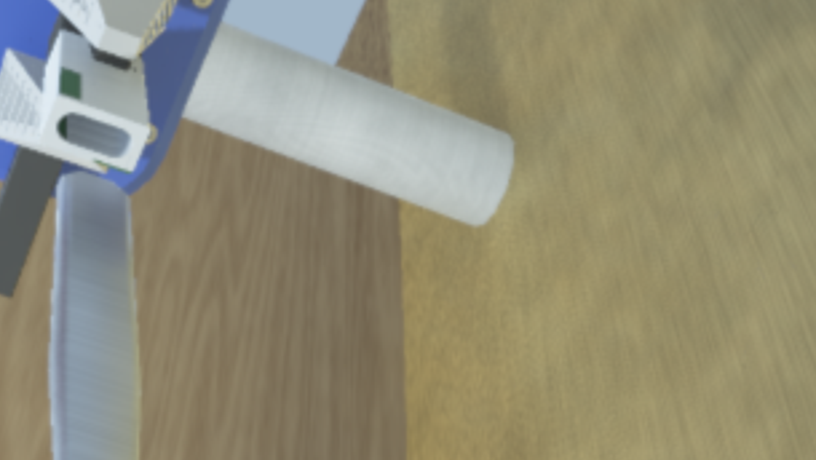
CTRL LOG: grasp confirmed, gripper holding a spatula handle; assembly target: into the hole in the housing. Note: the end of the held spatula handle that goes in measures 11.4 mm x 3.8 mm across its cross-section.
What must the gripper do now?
It's lined up and straight, so push it straight in.
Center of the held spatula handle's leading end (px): (93, 182)
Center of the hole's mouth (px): (94, 135)
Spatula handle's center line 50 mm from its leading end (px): (95, 352)
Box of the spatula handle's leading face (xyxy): [73, 171, 114, 193]
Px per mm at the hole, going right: 6.0
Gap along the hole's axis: 18 mm
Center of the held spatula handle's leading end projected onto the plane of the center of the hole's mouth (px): (93, 138)
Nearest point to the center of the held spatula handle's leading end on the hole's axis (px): (94, 179)
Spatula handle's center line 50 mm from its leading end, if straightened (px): (95, 352)
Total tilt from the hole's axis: 0°
